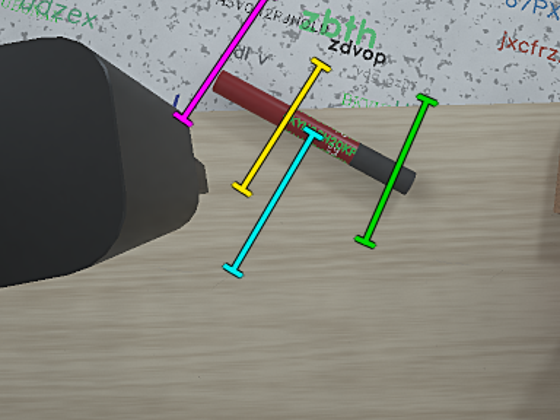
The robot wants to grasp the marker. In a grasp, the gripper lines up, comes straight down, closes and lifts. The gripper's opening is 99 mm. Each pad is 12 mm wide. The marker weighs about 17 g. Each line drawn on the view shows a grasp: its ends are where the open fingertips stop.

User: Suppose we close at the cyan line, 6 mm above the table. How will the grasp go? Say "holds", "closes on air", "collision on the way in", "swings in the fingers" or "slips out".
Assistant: collision on the way in
